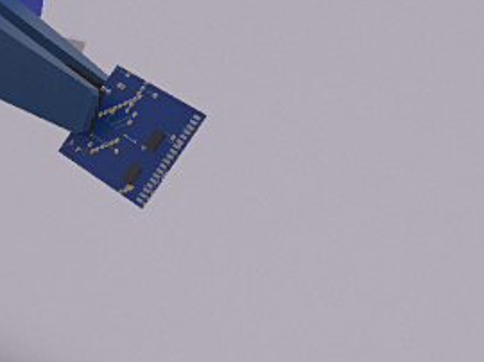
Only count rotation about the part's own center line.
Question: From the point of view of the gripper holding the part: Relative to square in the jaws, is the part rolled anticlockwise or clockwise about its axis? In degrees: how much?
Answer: 21.5 degrees anticlockwise
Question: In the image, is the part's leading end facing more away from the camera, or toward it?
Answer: toward
